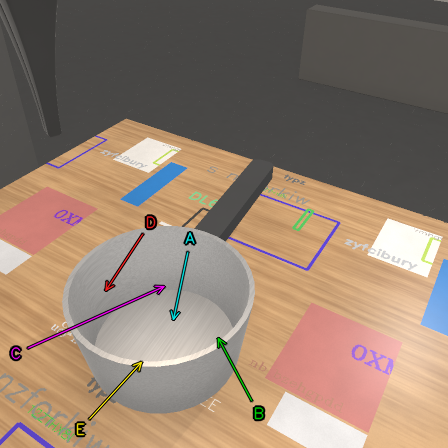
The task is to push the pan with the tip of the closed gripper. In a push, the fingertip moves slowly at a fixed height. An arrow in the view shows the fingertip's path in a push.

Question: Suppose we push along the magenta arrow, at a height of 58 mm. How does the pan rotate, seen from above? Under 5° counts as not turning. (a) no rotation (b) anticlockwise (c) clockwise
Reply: a

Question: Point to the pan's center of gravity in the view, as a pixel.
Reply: [170, 313]
